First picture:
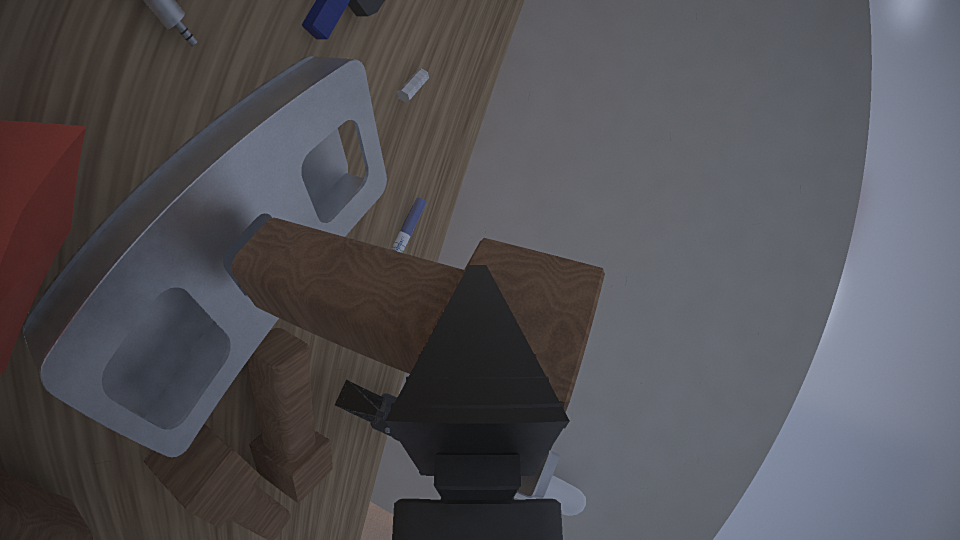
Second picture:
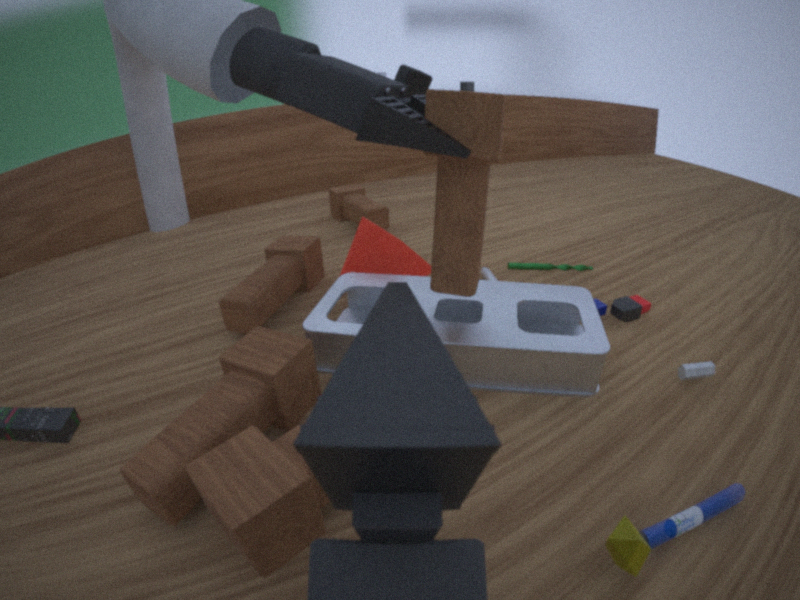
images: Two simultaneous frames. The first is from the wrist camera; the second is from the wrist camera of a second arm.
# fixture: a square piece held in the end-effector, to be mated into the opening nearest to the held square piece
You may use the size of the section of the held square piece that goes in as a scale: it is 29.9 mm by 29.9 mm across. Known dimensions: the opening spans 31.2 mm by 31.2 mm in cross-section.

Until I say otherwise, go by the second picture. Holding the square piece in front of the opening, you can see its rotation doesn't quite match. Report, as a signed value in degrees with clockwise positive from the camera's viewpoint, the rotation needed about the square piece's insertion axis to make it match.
-3 degrees

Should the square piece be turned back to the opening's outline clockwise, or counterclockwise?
counterclockwise

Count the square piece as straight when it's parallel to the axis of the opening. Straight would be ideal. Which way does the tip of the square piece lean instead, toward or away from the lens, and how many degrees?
Toward the lens, 3°

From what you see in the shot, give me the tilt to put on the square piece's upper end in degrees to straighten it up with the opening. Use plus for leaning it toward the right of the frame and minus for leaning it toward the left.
-4°

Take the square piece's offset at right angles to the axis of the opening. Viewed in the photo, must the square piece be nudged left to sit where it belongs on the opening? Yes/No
No

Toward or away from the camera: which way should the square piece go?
Toward the camera
